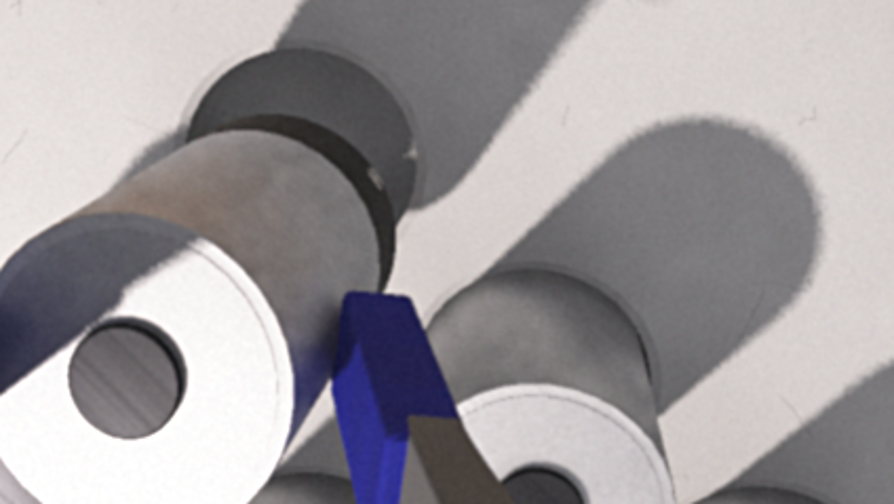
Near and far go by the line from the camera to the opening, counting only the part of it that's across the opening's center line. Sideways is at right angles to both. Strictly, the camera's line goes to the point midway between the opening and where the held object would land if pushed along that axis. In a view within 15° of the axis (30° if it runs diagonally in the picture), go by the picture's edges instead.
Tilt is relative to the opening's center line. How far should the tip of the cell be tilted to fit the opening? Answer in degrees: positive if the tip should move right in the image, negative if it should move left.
-7°
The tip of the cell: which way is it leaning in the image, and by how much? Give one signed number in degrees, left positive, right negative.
-7°
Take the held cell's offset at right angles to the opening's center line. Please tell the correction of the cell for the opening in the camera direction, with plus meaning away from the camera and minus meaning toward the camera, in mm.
-4.4 mm
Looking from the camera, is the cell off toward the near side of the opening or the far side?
Far side
